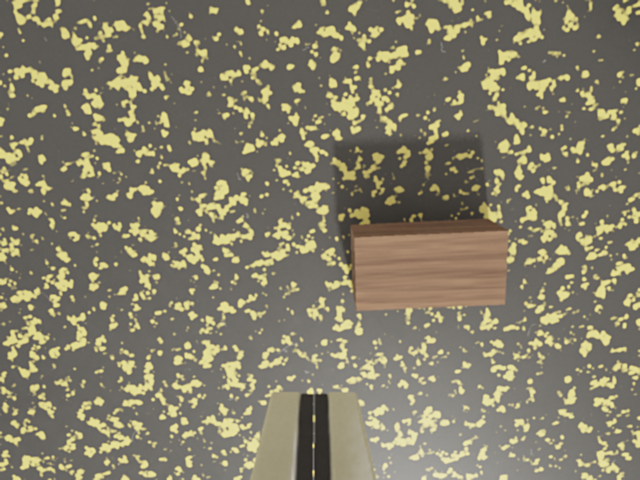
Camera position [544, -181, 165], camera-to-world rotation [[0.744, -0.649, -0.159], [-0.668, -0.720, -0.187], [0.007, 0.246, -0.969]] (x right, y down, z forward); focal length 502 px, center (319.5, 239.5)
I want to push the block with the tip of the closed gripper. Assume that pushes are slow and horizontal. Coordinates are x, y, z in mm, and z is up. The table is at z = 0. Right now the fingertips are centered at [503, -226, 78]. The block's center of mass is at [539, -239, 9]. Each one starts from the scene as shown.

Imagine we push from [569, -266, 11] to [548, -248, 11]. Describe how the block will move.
It slides along with almost no turn.

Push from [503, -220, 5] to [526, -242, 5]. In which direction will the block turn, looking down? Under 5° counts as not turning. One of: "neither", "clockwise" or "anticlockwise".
anticlockwise

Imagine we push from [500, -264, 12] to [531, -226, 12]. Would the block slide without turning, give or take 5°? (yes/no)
no

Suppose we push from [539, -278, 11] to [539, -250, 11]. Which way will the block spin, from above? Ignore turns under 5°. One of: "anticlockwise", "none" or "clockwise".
anticlockwise

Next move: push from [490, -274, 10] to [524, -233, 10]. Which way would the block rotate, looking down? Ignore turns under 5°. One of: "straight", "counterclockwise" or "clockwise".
clockwise

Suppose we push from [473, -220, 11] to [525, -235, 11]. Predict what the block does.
It slides along with almost no turn.

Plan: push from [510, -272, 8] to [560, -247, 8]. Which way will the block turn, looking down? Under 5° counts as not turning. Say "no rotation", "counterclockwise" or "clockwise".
counterclockwise

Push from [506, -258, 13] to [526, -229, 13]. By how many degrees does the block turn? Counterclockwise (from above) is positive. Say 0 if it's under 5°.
-41

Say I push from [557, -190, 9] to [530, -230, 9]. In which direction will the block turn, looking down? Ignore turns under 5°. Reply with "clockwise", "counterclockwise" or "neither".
counterclockwise
